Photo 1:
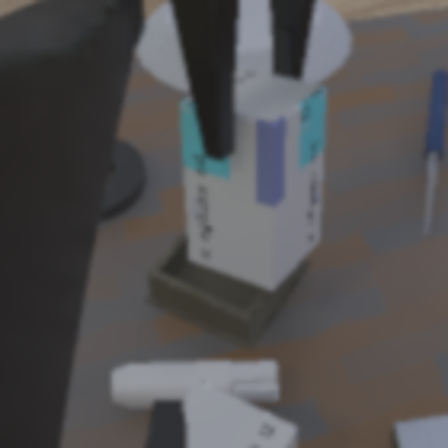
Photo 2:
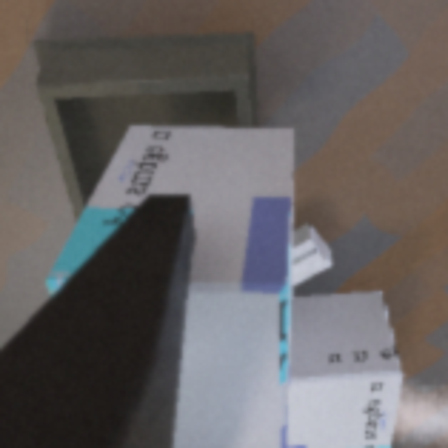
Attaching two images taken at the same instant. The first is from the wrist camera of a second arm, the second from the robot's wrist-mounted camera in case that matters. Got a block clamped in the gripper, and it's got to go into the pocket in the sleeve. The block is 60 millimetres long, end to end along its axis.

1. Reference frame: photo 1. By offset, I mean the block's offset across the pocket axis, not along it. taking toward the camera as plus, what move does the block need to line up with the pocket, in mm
-8.0 mm
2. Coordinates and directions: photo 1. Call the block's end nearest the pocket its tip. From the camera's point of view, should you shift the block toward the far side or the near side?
The far side
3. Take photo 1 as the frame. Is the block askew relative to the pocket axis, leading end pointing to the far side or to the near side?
Near side
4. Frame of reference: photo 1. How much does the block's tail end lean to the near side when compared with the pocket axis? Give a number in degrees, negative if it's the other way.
-13
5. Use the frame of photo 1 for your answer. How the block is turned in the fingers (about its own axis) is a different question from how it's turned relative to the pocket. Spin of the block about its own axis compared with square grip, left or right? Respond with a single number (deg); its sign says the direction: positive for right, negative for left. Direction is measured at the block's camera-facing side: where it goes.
-1
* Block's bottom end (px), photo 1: (255,252)
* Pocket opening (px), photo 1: (227,256)
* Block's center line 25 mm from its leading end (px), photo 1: (255,190)
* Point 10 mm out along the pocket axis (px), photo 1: (226,237)
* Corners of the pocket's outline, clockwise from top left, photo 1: (211,207), (295,241), (245,310), (158,270)
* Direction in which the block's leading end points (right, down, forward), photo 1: [-0.01, 0.82, 0.57]
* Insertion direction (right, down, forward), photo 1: [-0.01, 0.67, 0.74]
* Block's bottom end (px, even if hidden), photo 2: (217,199)
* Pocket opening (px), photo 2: (158,169)
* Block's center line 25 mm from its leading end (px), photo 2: (204,258)
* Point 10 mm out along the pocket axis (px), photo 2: (157,197)
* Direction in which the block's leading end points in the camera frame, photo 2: [0.00, -0.60, 0.80]
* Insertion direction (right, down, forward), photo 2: [-0.11, -0.74, 0.66]
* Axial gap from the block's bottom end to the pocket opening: 10.3 mm
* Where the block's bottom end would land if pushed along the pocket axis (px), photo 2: (216,171)
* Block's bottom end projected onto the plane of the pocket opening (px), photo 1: (255,271)
